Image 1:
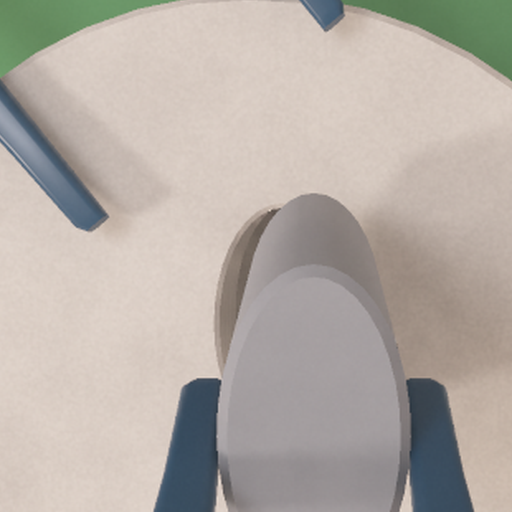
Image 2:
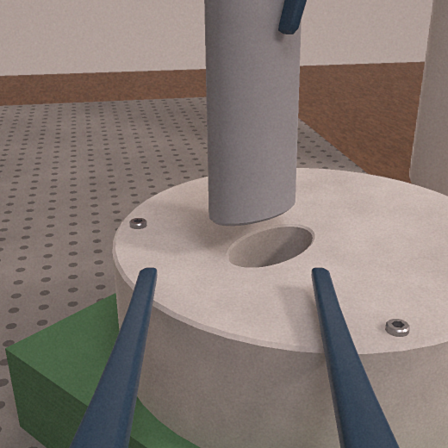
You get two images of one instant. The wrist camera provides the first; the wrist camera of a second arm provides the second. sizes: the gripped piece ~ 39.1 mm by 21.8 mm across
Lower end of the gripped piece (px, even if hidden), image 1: [313, 314]
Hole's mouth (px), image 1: [283, 325]
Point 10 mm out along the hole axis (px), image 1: [278, 333]
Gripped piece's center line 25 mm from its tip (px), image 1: [313, 346]
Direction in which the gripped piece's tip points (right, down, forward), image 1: [0.00, -0.20, 0.98]
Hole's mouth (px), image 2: [272, 244]
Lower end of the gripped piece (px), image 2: [253, 211]
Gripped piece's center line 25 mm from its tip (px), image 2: [254, 139]
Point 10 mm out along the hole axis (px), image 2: [273, 218]
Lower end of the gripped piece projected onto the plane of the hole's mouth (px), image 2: [252, 242]
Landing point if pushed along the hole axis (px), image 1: [318, 305]
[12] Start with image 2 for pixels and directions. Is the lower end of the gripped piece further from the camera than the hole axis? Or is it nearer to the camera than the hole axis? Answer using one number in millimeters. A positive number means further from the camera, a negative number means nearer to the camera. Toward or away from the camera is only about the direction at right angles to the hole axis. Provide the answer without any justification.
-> 0.8
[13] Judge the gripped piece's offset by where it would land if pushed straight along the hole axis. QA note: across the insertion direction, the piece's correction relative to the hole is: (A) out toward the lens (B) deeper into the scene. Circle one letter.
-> A
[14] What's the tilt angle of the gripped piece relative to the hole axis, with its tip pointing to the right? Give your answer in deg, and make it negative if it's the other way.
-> 1
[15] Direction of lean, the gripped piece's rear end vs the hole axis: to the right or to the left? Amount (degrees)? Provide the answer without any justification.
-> 1 deg left
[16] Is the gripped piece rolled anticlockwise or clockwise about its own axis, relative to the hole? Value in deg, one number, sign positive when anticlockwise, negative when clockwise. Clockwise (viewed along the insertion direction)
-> 0
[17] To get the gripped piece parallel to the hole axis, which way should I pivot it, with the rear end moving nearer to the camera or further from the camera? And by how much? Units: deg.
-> 5 deg nearer
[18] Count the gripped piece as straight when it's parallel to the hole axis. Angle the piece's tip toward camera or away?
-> away
